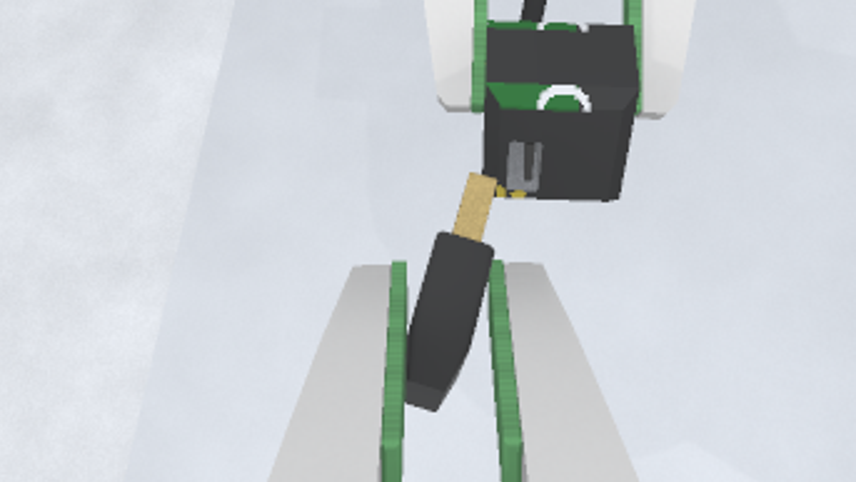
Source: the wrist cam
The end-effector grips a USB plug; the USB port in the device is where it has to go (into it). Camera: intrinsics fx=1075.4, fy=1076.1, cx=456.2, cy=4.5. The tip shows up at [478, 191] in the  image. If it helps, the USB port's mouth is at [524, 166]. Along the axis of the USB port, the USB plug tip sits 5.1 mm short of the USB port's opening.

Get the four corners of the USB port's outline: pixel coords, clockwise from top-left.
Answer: [509, 141], [542, 142], [538, 191], [506, 189]
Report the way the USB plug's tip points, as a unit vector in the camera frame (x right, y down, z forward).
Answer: [0.25, -0.78, 0.58]
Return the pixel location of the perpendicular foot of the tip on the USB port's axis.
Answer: [524, 192]
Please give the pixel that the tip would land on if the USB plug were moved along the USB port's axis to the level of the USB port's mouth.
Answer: [479, 165]
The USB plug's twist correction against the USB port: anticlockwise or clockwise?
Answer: The twist correction is anticlockwise.
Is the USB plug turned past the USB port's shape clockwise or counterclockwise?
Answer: clockwise
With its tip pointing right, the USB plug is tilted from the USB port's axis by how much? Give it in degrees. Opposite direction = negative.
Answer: 12
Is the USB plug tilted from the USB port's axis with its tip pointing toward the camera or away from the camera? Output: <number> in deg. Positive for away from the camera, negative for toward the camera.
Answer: -9
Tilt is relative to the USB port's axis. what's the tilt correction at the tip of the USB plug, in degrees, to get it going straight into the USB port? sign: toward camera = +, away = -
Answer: -9°
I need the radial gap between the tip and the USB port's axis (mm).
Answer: 7.2 mm
